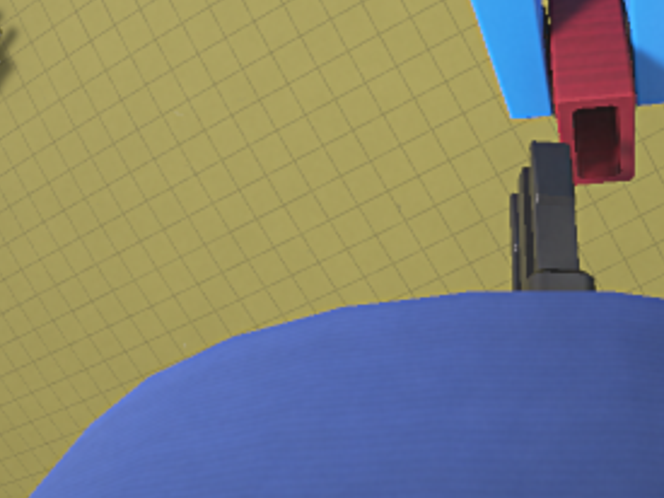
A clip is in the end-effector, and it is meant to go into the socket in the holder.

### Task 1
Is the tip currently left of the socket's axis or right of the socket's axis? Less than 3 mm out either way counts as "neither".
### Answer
Left
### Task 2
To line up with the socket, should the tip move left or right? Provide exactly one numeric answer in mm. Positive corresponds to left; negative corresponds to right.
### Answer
-9.0
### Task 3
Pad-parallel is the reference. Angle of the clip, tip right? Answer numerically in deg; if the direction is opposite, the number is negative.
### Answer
0
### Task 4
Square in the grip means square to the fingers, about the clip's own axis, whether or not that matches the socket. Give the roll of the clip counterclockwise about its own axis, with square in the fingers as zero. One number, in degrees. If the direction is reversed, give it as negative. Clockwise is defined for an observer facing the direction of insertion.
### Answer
-17
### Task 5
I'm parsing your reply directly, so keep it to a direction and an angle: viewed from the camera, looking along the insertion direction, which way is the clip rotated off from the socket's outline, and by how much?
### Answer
clockwise 17°
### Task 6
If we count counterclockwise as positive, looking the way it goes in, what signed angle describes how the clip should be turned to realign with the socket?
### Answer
17°
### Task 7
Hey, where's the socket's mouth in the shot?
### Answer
(597, 144)
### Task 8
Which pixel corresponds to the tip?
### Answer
(538, 172)
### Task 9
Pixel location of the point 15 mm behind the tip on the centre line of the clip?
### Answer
(543, 265)
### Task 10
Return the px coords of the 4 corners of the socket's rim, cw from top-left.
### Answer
(571, 109), (620, 104), (621, 175), (577, 179)
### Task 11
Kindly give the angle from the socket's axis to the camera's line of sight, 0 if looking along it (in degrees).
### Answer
58°
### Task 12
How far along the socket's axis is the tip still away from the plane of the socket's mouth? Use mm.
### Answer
4.2 mm
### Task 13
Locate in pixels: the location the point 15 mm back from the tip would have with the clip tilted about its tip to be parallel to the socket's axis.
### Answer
(543, 265)
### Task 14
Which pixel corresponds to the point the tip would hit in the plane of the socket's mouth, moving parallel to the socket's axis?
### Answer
(537, 148)
